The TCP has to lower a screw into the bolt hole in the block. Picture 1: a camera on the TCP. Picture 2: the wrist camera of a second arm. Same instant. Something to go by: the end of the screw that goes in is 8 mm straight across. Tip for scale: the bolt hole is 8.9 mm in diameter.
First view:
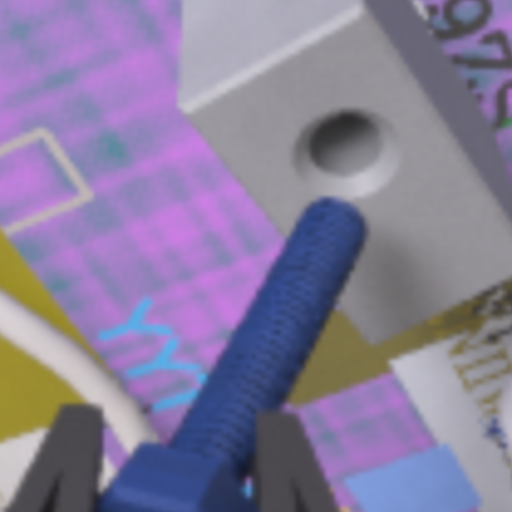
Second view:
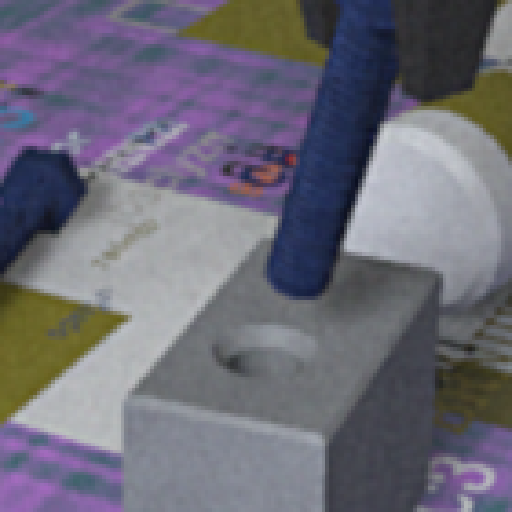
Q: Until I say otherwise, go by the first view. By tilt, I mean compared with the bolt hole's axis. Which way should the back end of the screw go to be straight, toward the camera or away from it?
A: Away from the camera, by 5.9°.

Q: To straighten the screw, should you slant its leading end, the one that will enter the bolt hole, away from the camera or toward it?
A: toward

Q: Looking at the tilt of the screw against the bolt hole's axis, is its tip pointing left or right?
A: right

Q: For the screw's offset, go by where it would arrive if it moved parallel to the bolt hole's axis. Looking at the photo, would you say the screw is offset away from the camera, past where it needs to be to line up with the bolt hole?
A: Yes

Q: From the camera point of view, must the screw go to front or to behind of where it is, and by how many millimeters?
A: To front, 2.3 mm
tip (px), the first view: (335, 225)
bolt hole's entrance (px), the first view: (347, 154)
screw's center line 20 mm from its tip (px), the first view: (277, 334)
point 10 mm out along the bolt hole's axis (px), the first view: (355, 206)
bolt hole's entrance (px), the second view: (266, 351)
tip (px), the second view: (297, 277)
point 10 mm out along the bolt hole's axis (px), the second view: (268, 276)
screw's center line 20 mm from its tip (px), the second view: (335, 154)
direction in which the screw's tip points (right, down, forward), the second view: [-0.21, 0.68, 0.70]
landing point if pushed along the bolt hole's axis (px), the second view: (294, 352)
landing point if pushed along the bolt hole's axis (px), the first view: (328, 173)
